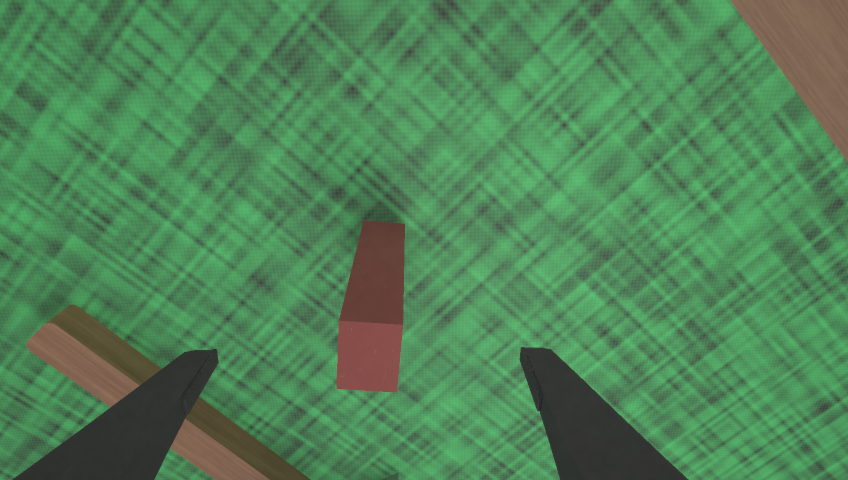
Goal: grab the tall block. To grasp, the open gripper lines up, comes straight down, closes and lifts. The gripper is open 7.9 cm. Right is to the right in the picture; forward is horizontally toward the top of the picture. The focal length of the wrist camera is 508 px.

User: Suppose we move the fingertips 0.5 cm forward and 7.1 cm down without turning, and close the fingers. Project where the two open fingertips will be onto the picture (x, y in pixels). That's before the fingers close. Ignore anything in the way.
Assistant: (278, 236) and (482, 236)

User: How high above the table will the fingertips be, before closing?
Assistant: 4.8 cm

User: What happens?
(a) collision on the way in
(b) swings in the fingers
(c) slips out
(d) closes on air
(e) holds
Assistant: d
